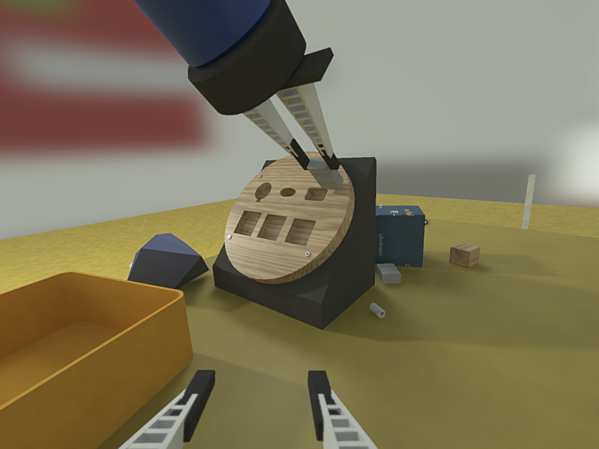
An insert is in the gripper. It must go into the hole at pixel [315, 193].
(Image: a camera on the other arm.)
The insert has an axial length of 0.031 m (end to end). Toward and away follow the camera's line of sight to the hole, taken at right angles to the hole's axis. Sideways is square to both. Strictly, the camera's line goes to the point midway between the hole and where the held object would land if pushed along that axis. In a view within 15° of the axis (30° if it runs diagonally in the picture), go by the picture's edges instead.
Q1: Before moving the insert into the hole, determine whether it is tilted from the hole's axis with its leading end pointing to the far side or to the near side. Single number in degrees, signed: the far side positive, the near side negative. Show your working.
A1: If it were straight, the insert would be seen about 45° from end-on
It's seen about 46° from end-on
Its rear end leans 46 - 45 = 1° to the far side, so its leading end points to the near side
Answer: -1
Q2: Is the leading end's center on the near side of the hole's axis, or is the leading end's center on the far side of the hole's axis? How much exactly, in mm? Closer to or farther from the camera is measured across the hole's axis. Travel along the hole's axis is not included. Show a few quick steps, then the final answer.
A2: Leading end at (332, 183), hole at (315, 193)
Gap along the axis ≈ 6.3 mm
Pushed straight in, it lands at (335, 187)
Its miss has a component of 6.9 px to the near side
Scale that way ≈ 0.71 px/mm
Offset = 6.9 / 0.71 = 9.7 mm
Answer: 9.7 mm to the near side
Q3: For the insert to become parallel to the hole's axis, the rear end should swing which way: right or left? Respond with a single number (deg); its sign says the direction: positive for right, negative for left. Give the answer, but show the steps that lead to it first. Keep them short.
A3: Leading end at (332, 183)
30 mm back along its center line: (318, 163)
If it were straight, that would be at (318, 164)
The difference has a component of 0.7 px right
At about 1.14 px/mm, that's 0.7 / 1.14 = 0.6 mm
Its rear end leans asin(0.6 / 30) = 1° that way, so its leading end points left
Answer: -1
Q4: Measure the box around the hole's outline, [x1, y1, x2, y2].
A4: [303, 187, 328, 201]
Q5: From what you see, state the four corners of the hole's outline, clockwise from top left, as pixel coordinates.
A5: (309, 187), (328, 188), (323, 201), (303, 199)
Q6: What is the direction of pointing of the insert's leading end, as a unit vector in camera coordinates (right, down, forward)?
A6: [0.49, 0.50, 0.72]
